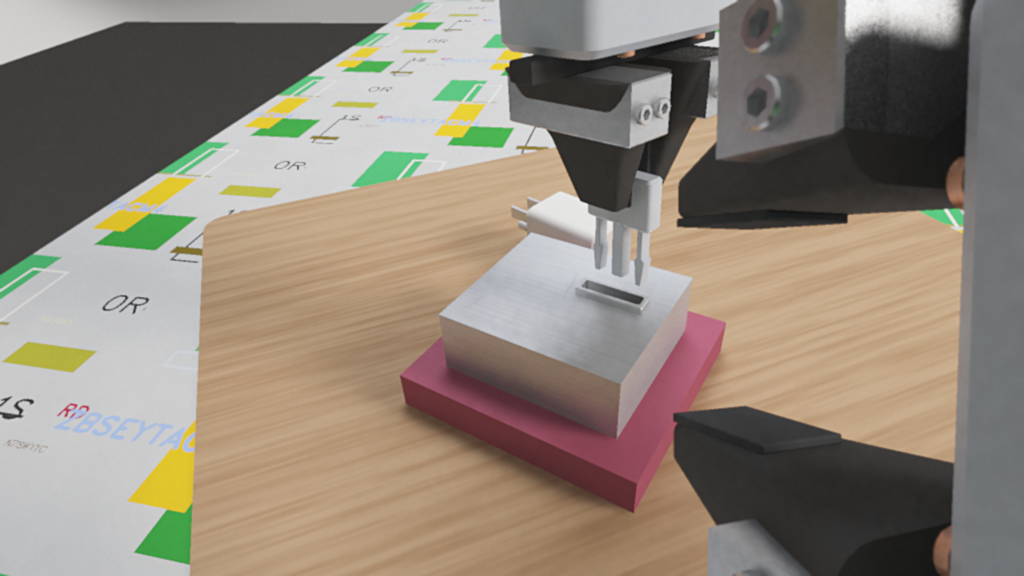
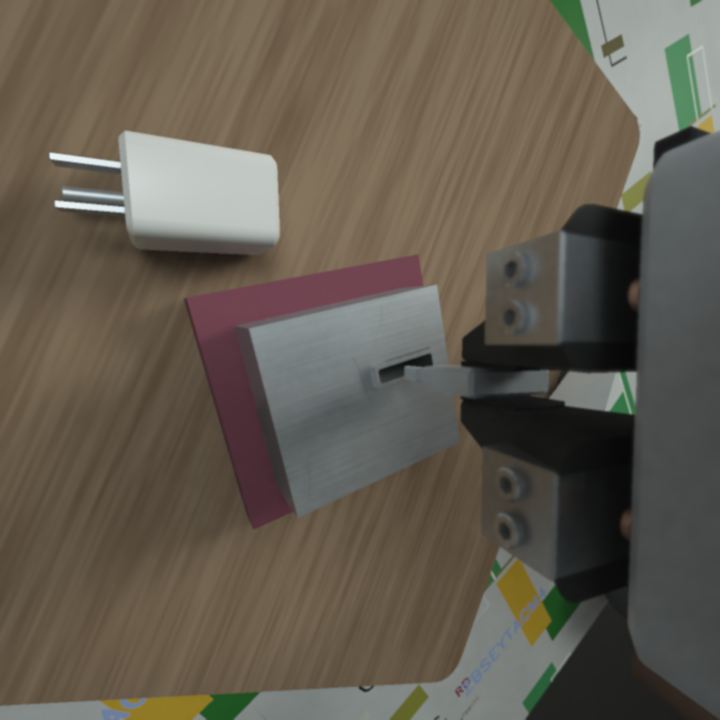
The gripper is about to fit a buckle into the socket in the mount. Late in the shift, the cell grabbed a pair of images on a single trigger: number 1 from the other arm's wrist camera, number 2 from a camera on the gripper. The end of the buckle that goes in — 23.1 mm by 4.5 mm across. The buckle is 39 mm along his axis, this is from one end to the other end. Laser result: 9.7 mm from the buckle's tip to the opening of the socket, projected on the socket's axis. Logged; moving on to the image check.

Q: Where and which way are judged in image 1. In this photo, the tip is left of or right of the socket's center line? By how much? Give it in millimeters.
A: Right, 2.6 mm
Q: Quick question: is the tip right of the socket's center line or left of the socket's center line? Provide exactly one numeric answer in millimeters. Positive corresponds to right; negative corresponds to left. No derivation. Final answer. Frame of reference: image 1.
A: 2.6
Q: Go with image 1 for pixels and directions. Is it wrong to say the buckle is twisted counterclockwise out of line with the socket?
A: Yes
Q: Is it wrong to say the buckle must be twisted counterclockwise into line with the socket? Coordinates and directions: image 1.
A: No
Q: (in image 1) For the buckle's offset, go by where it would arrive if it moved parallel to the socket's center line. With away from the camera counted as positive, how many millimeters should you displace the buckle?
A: 2.4 mm
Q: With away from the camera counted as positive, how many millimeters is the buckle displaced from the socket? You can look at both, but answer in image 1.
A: -2.4 mm
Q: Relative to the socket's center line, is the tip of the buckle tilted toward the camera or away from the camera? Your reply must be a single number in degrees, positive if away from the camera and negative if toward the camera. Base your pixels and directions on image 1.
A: -6
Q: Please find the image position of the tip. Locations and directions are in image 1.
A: [620, 274]
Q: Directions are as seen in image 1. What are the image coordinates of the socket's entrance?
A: [612, 292]
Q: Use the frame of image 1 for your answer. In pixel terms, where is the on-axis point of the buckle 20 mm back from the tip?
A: [622, 224]
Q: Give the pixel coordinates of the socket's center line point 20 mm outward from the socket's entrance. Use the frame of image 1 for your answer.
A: [614, 246]
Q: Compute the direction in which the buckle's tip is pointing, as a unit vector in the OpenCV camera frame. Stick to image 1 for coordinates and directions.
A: [0.06, 0.87, 0.49]
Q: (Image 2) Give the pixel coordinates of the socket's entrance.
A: [406, 367]
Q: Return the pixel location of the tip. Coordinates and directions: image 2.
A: [430, 372]
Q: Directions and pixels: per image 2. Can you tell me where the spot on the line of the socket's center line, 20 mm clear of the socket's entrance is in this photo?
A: [441, 375]
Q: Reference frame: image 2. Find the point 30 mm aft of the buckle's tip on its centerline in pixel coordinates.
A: [488, 379]
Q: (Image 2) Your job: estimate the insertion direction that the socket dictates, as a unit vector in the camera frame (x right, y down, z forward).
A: [-0.46, -0.11, 0.88]
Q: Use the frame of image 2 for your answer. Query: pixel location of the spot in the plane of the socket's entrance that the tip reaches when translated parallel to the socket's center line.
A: [414, 368]
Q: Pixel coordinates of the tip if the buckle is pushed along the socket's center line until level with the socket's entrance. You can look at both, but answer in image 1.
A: [618, 296]
